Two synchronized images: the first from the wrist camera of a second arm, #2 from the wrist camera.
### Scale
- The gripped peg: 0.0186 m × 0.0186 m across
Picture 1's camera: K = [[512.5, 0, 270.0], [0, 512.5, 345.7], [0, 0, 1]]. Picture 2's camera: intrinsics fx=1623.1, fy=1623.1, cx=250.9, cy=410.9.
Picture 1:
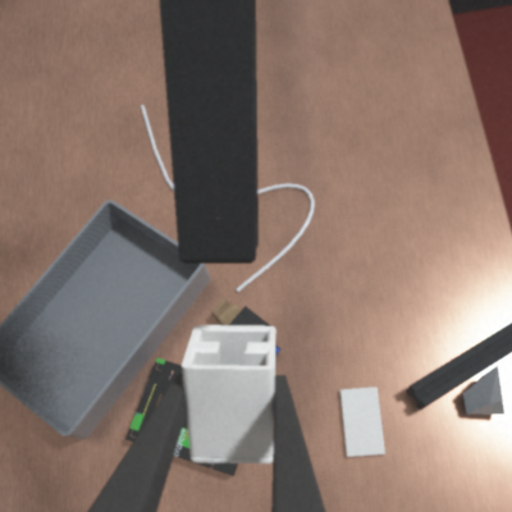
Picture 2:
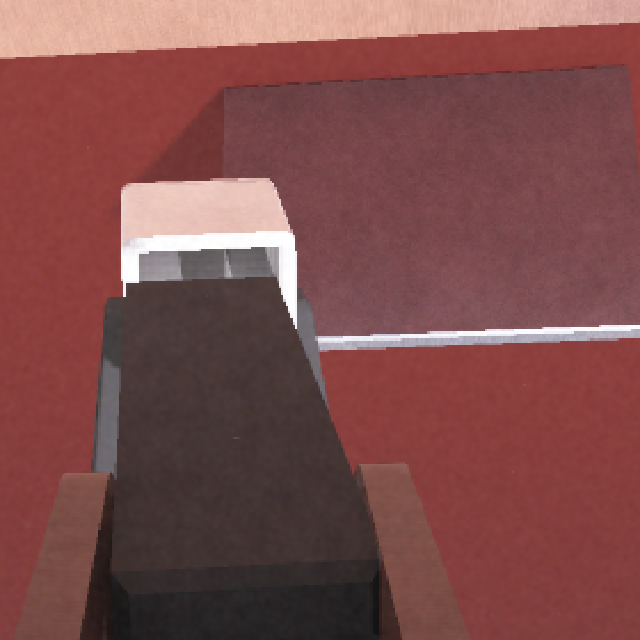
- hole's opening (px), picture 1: (231, 345)
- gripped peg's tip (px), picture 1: (221, 255)
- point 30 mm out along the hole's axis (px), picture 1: (227, 240)
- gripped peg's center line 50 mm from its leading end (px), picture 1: (212, 31)
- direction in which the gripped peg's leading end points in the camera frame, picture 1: [0.00, 0.91, 0.41]
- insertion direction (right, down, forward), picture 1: [-0.01, 0.87, 0.49]
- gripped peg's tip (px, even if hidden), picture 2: (202, 349)
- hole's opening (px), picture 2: (211, 317)
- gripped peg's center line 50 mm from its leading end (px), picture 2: (221, 477)
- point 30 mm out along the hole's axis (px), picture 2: (223, 393)
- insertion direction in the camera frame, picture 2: [-0.08, -0.37, 0.93]
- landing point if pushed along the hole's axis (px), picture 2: (194, 291)
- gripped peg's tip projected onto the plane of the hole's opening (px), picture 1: (225, 338)
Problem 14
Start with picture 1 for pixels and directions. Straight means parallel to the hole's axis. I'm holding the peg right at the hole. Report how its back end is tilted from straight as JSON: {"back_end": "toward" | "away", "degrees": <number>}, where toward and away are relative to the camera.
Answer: {"back_end": "away", "degrees": 5}
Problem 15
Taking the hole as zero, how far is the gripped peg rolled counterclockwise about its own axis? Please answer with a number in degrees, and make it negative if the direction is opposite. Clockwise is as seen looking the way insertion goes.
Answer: 0
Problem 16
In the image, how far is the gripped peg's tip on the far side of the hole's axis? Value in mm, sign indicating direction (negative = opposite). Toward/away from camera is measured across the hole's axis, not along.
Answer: 4.2
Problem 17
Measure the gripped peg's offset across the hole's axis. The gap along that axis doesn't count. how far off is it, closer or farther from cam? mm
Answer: farther, 4.2 mm
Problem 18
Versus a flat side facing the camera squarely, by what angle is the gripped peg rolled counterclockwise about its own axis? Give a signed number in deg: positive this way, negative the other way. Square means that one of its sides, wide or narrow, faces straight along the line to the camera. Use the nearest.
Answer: -7
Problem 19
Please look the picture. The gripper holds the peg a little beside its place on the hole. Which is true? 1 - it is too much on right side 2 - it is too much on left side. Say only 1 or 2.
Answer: 2
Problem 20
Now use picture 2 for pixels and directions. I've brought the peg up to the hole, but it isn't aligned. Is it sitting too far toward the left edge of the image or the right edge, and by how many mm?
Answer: The left edge, 1.7 mm
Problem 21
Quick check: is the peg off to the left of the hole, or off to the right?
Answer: It's off to the left.
